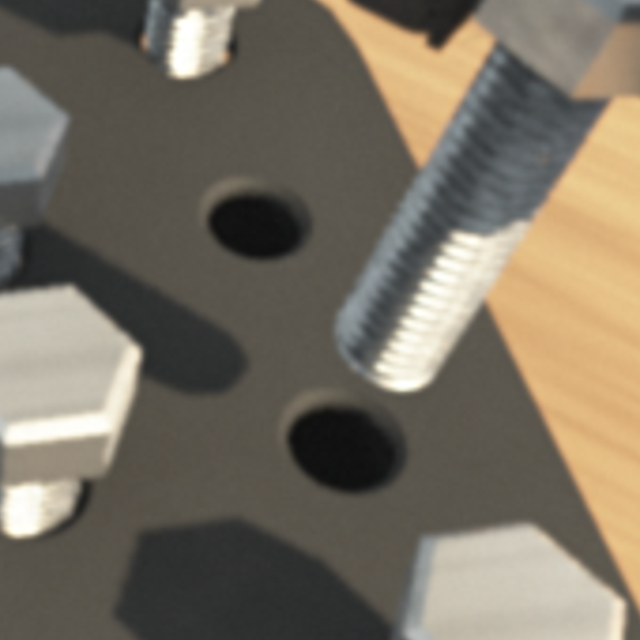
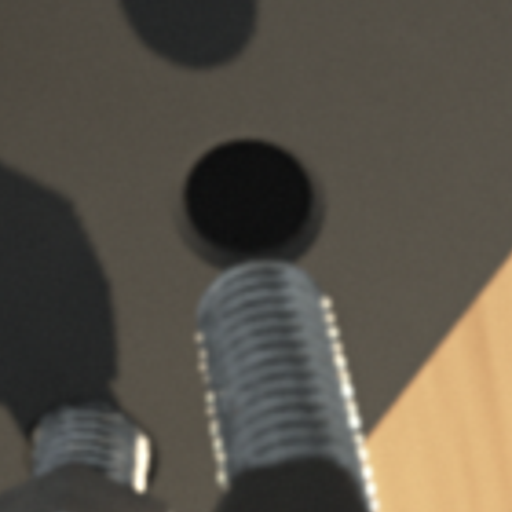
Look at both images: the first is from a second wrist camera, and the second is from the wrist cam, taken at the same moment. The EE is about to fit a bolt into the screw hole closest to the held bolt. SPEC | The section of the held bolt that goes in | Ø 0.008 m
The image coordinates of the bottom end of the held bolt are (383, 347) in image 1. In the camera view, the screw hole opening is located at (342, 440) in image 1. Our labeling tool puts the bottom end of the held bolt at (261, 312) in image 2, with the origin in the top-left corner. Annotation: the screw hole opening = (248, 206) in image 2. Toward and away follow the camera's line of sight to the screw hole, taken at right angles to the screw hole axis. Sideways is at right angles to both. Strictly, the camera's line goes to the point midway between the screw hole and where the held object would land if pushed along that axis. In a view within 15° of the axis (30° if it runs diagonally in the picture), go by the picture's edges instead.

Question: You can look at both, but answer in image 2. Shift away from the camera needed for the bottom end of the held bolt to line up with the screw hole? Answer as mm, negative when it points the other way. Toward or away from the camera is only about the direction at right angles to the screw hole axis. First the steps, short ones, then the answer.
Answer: Image 2: tip at (261, 312), screw hole at (248, 206)
Image 1: tip at (383, 347), screw hole at (342, 440)
Let g be the gap along the axis, d the offset away from image 2's camera, and s the offset to the right in image 2
s ≈ 0.8 mm
In image 2 it looks 5.9 mm out along the axis: 0.49 g + 0.87 d - 0.01 s = 5.9
In image 1 it looks 7.4 mm out along the axis: 0.59 g - 0.36 d + 0.72 s = 7.4
Solving: g = 11.7 mm, d = 0.2 mm
Answer: -0.2
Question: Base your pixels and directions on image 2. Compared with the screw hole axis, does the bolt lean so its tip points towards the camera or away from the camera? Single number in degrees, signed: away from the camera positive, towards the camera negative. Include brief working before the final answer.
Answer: If it were straight, the bolt would be seen about 33° from end-on
It's seen about 39° from end-on
Its back end leans 39 - 33 = 6° away from the camera, so its tip points towards the camera
Answer: -6
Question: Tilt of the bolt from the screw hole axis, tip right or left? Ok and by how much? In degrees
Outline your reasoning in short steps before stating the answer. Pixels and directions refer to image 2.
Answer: Tip at (261, 312)
10 mm back along its center line: (284, 427)
If it were straight, that would be at (260, 414)
The difference has a component of 24.6 px right
At about 18.0 px/mm, that's 24.6 / 18.0 = 1.4 mm
Its back end leans asin(1.4 / 10) = 8° that way, so its tip points left
Answer: Left, 8 degrees
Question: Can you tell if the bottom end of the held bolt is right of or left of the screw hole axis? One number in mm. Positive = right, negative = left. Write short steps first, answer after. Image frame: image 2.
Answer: Tip at (261, 312), screw hole at (248, 206)
Gap along the axis ≈ 11.6 mm
Pushed straight in, it lands at (261, 210)
Its miss has a component of 13.2 px right
Scale that way ≈ 15.61 px/mm
Offset = 13.2 / 15.61 = 0.8 mm
Answer: 0.8
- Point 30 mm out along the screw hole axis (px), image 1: (433, 180)
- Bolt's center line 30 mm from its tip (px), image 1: (566, 47)
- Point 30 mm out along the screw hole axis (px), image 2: (243, 510)
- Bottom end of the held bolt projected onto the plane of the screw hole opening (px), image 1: (352, 436)
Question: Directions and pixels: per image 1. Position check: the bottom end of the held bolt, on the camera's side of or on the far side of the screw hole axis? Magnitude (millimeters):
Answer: Far side, 0.7 mm
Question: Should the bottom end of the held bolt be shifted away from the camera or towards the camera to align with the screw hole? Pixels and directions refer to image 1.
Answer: Towards
